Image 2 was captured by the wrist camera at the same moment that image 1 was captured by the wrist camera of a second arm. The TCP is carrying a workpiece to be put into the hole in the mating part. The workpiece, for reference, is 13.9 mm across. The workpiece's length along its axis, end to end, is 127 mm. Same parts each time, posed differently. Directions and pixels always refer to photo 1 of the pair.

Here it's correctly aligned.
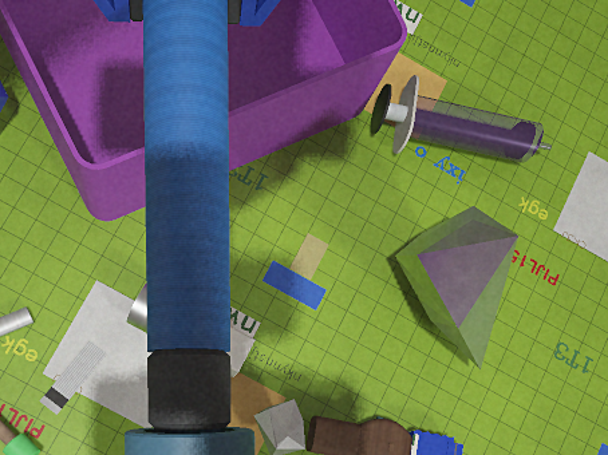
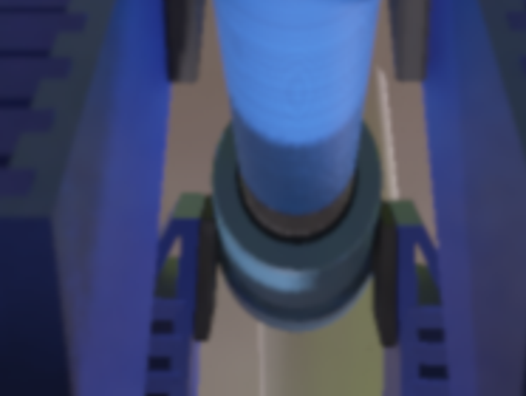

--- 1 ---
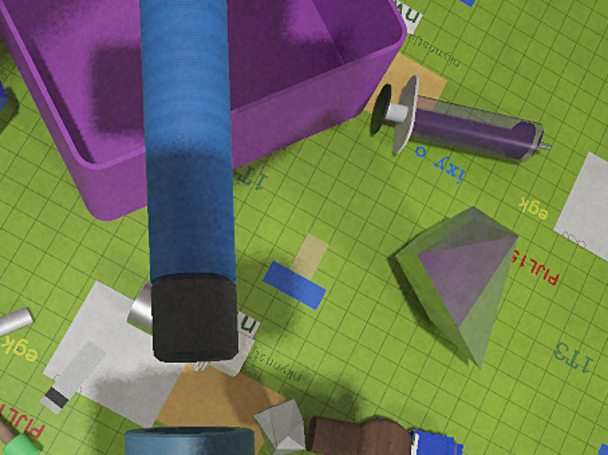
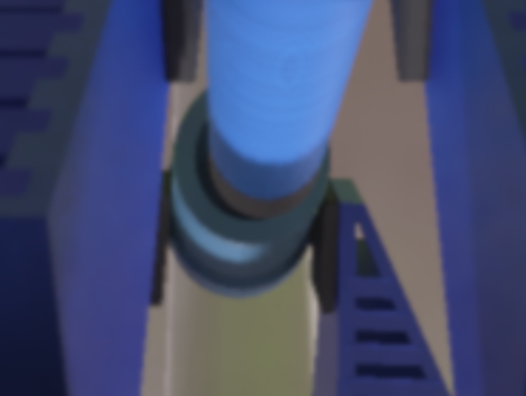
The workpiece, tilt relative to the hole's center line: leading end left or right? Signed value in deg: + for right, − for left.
2
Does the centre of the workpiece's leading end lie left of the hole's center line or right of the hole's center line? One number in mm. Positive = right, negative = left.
1.2
